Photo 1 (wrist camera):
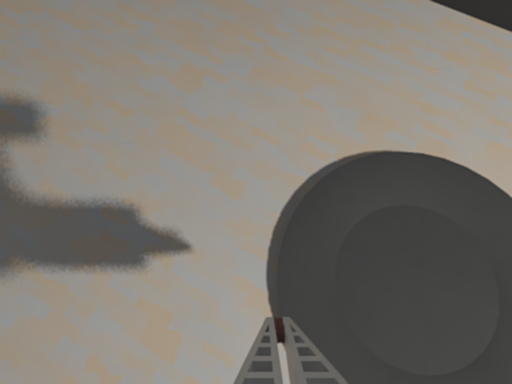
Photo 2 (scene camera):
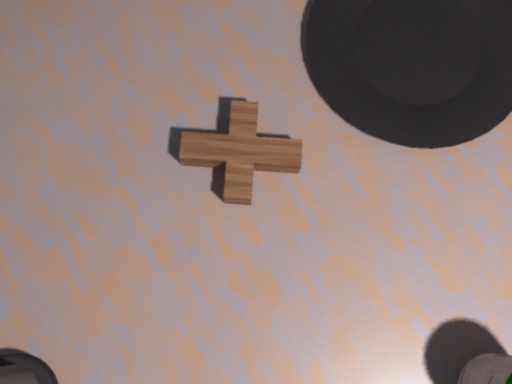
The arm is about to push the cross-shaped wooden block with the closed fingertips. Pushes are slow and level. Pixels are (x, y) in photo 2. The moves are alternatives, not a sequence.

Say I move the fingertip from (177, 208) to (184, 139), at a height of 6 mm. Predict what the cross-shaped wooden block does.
It slides, and turns clockwise by about 20° (seen from above).

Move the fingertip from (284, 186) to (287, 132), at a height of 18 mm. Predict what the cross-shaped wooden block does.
It slides, and turns counterclockwise by about 35° (seen from above).

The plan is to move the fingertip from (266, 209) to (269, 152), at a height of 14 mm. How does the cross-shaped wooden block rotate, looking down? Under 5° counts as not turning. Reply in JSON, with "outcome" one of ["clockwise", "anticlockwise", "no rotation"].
{"outcome": "anticlockwise"}
